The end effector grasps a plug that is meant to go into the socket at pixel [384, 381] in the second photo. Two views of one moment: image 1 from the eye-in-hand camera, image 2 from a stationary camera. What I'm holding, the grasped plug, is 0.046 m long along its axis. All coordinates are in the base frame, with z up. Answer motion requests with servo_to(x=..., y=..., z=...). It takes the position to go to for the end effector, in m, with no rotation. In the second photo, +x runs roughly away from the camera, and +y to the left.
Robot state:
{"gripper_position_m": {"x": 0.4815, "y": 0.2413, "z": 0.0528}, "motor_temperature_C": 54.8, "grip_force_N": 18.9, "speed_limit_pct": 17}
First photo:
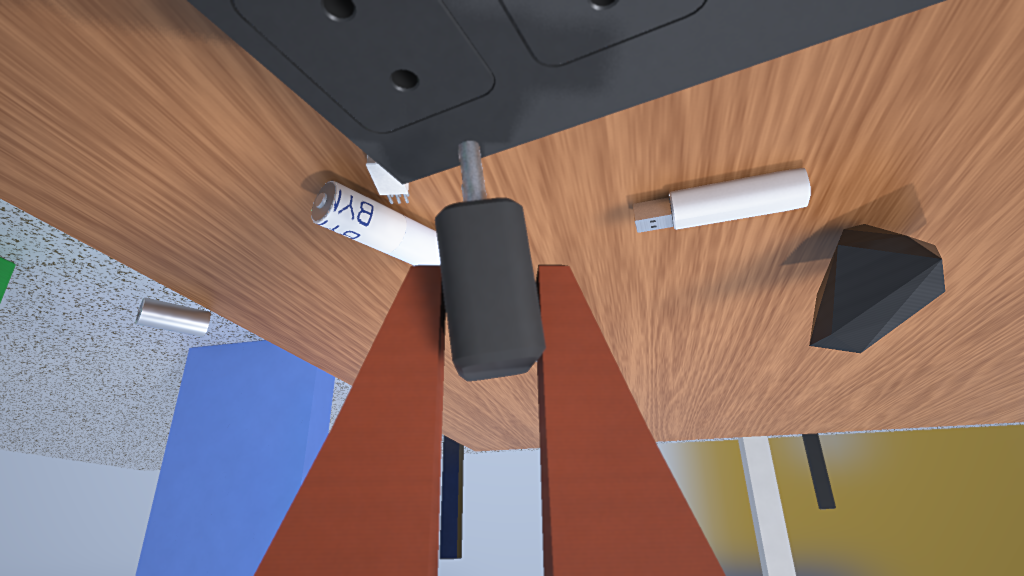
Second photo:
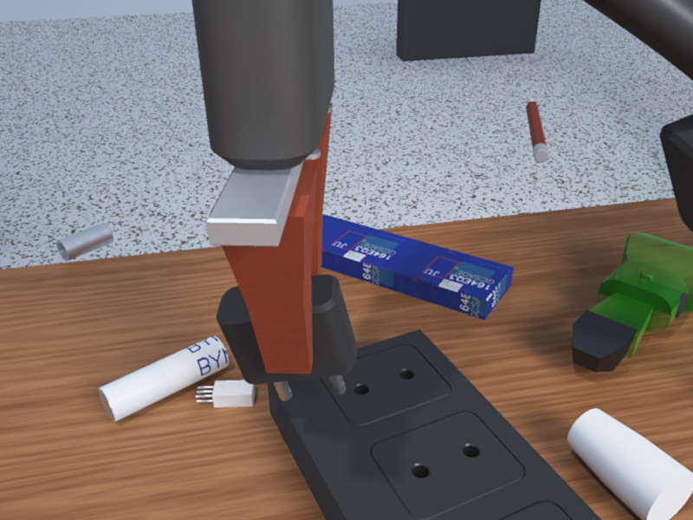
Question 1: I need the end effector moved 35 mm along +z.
servo_to(x=0.4815, y=0.2413, z=0.0878)
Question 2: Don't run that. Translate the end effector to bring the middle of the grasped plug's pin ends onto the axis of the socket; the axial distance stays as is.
servo_to(x=0.4991, y=0.2172, z=0.0528)
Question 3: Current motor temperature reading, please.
54.8 C
